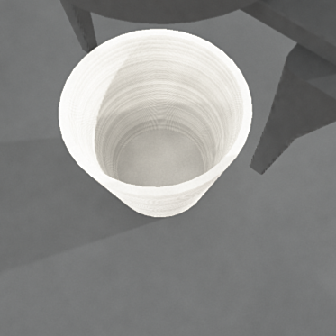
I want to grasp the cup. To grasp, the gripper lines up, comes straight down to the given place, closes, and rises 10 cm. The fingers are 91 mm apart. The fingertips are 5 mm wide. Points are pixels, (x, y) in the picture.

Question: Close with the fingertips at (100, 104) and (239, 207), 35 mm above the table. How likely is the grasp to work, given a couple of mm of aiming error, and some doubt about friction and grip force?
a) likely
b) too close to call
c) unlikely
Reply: b
